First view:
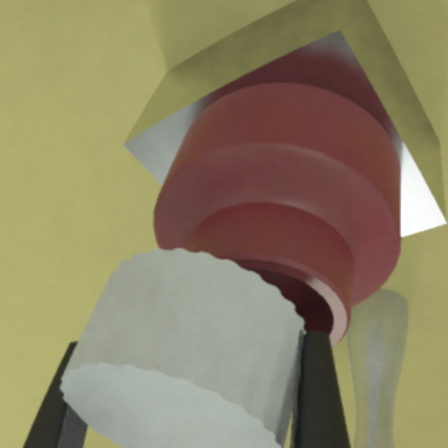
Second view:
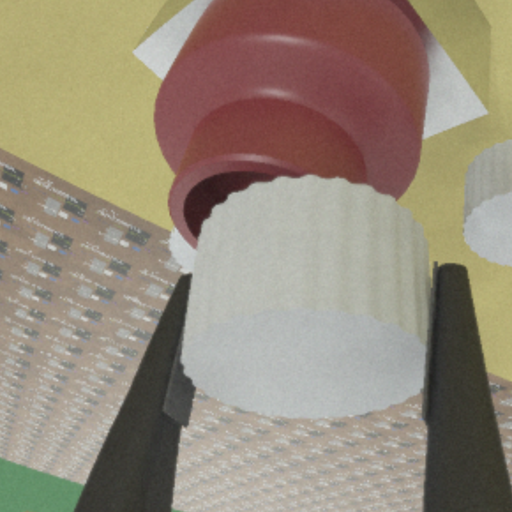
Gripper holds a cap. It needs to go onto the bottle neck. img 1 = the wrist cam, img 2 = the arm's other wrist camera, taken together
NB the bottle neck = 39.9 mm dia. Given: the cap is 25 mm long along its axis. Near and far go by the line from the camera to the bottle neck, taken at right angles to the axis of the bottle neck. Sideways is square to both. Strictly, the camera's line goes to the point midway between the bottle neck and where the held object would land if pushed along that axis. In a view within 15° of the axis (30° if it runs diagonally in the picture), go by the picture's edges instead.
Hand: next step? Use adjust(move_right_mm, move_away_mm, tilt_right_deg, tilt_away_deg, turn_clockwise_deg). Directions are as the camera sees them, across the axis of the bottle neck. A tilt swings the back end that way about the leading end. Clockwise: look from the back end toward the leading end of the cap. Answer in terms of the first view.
adjust(11.8, 0.2, 6, -1, 0)
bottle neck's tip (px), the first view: (260, 317)
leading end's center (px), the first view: (205, 323)
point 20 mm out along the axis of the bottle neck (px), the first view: (247, 397)
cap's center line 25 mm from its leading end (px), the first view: (168, 426)
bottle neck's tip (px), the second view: (259, 226)
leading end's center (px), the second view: (312, 254)
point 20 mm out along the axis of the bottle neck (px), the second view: (238, 314)
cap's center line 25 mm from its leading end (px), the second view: (309, 371)
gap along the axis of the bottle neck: 4.5 mm
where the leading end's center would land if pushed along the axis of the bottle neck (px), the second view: (316, 236)
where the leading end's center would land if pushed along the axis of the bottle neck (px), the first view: (208, 306)
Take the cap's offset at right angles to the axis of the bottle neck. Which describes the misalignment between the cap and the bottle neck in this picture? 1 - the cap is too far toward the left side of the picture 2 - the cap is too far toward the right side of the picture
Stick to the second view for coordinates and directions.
2
